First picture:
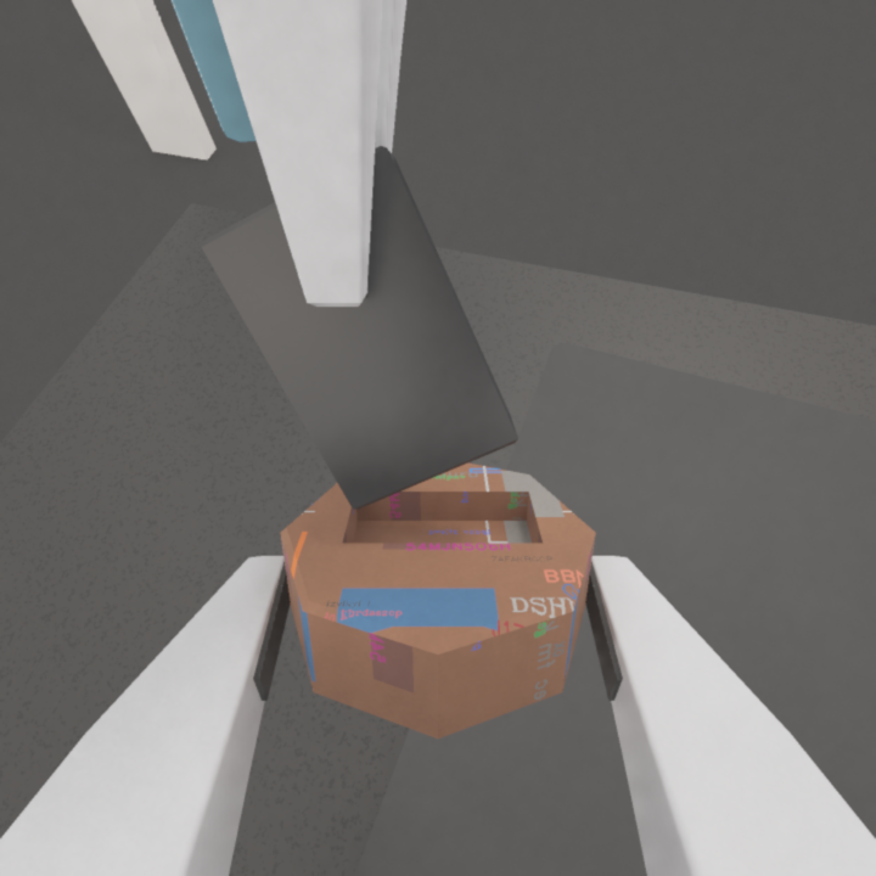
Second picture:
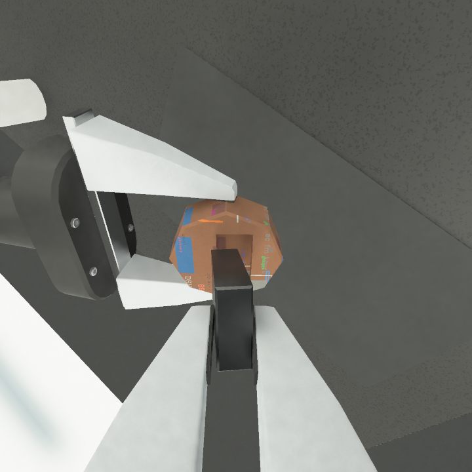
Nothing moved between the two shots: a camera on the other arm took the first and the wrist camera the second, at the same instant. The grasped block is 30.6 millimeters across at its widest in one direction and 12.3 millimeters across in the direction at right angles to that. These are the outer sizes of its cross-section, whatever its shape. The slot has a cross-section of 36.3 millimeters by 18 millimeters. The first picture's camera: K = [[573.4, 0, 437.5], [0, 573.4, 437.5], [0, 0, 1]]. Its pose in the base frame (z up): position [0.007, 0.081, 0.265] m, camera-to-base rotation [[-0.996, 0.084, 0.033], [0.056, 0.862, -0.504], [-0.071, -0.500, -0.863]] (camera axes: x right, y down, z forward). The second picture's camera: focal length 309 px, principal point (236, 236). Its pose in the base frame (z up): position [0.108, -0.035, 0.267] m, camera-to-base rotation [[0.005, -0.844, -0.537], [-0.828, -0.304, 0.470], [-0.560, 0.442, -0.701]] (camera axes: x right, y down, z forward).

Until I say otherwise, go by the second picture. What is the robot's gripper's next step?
Tilt the grasped block's rear end 5° left and 25° away from the camera, pivoting on its tip. Move the grasped block 4.6 mm right. Then push it straight in.
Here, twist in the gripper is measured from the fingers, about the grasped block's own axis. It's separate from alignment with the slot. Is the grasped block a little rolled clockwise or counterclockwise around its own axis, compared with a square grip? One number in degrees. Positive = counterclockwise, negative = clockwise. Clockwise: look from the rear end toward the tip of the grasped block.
1
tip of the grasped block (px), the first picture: (436, 464)
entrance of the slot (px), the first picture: (442, 515)
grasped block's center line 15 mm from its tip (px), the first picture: (398, 390)
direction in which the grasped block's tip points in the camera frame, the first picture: [0.43, 0.85, 0.30]
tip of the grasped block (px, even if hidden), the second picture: (224, 279)
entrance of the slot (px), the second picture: (234, 262)
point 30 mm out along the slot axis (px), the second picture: (234, 307)
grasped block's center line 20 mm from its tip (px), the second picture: (228, 296)
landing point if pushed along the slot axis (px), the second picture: (225, 260)
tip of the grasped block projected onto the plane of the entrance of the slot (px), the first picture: (436, 528)
